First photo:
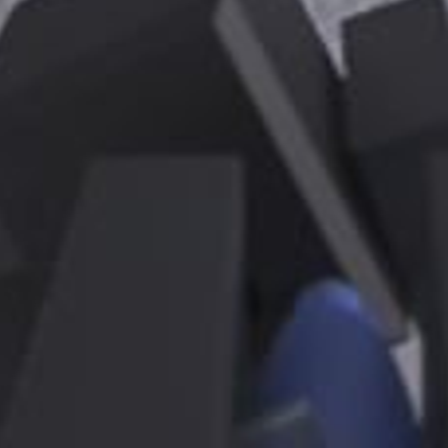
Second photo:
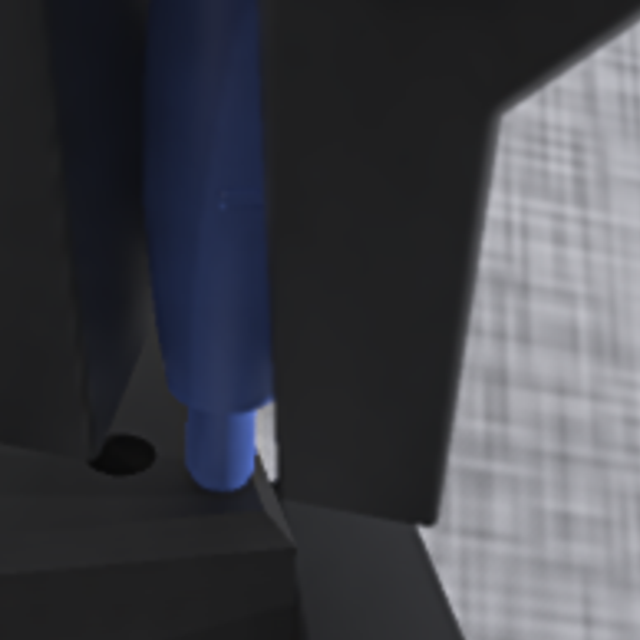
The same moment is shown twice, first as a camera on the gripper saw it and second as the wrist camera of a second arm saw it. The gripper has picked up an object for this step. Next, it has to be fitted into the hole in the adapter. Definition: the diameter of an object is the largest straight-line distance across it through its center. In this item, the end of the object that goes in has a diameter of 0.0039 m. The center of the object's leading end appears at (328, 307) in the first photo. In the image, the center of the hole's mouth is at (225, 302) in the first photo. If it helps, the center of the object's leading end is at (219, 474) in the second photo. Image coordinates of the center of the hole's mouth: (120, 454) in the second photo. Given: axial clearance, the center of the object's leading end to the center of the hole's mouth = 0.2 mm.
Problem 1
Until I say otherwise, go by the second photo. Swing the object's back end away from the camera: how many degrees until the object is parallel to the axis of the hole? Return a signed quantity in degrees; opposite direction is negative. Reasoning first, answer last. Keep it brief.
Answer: If it were straight, the object would be seen about 56° from end-on
It's seen about 56° from end-on
Its back end leans 56 - 56 = 0°
Final answer: 0
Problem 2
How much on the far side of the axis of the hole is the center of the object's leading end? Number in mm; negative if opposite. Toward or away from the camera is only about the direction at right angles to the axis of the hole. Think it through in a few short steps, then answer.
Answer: The second photo: tip at (219, 474), hole at (120, 454)
The first photo: tip at (328, 307), hole at (225, 302)
Let g be the gap along the axis, d the offset away from the second photo's camera, and s the offset to the right in the second photo
s ≈ 5.7 mm
In the second photo it looks -1.0 mm out along the axis: 0.83 g + 0.55 d - 0.02 s = -1.0
In the first photo it looks -0.3 mm out along the axis: 0.44 g - 0.82 d - 0.35 s = -0.3
Solving: g = 0.2 mm, d = -1.9 mm
Final answer: -1.9
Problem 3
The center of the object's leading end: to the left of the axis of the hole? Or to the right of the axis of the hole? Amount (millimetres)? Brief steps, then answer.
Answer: Tip at (219, 474), hole at (120, 454)
Gap along the axis ≈ 0.2 mm
Pushed straight in, it lands at (219, 476)
Its miss has a component of 99.7 px to the right
Scale that way ≈ 17.4 px/mm
Offset = 99.7 / 17.4 = 5.7 mm
Final answer: 5.7 mm right
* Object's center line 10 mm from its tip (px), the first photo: (331, 395)
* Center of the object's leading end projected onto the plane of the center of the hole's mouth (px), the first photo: (328, 305)
